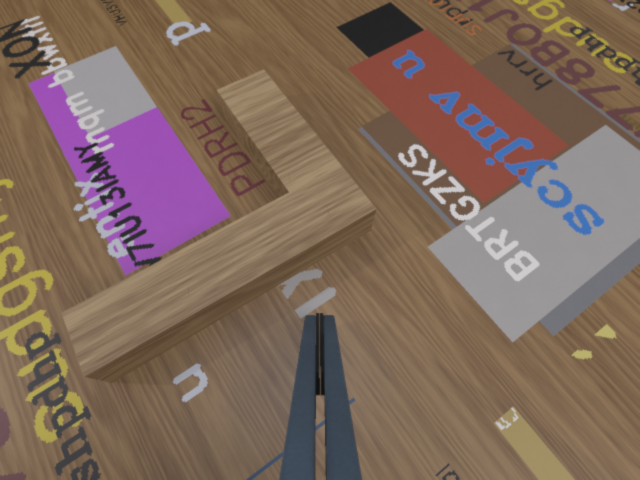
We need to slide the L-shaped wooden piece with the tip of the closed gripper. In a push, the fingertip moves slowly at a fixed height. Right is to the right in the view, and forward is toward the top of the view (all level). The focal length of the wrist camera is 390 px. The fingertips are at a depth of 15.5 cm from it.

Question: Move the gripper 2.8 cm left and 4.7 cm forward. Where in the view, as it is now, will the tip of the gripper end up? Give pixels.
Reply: (258, 220)

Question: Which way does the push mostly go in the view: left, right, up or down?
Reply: up

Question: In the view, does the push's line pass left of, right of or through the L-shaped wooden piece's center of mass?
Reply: Through it

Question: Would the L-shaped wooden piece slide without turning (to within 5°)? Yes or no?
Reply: Yes

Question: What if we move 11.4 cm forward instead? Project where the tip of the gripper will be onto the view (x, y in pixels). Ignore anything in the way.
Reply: (319, 108)

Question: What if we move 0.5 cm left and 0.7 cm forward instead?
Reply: (306, 306)
